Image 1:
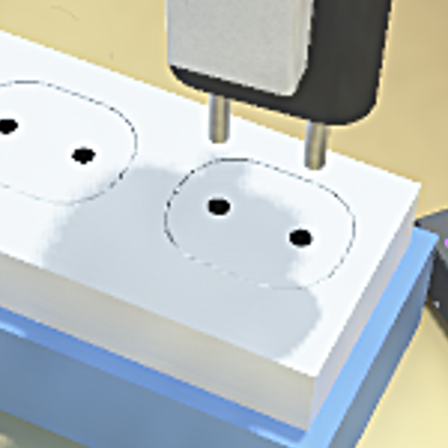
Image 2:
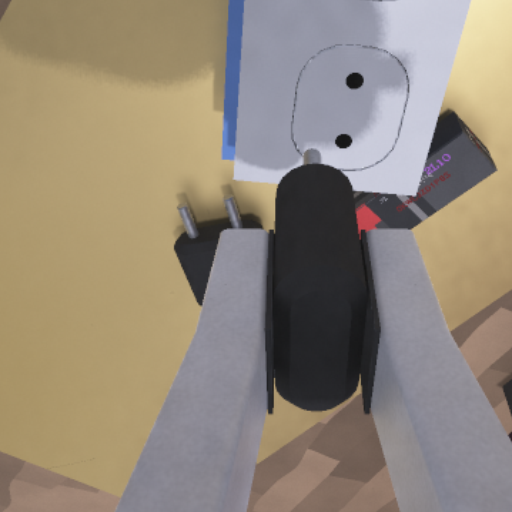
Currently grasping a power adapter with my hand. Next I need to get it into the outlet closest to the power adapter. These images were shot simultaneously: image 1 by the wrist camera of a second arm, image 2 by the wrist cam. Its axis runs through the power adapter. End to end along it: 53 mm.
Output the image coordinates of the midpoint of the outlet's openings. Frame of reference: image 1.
(259, 222)
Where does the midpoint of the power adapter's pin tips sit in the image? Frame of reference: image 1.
(265, 150)
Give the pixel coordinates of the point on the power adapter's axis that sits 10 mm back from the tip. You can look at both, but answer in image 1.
(269, 112)
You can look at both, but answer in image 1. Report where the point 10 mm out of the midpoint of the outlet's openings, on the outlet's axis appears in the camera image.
(262, 189)
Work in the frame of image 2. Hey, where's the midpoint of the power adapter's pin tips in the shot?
(311, 188)
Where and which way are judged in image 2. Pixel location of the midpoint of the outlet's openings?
(349, 112)
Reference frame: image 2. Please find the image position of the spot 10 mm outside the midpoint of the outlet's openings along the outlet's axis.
(351, 129)
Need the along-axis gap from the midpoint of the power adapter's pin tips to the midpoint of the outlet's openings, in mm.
33.9 mm
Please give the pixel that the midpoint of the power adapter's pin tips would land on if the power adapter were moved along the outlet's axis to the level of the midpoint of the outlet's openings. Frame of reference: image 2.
(307, 121)
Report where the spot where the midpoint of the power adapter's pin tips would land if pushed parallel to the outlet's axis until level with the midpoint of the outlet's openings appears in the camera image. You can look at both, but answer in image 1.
(256, 266)
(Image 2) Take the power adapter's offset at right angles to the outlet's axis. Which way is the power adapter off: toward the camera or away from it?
Away from the camera, 1.6 mm.
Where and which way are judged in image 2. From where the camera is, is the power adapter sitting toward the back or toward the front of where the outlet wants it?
back
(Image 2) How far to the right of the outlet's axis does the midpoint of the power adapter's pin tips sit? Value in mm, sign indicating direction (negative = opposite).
-11.9
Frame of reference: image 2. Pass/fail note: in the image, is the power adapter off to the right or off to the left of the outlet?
Off to the left
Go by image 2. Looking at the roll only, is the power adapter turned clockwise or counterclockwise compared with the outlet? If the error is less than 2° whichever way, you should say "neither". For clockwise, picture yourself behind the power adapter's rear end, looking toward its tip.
Counterclockwise
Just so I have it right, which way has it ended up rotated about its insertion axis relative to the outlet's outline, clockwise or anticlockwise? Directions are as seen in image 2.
Anticlockwise
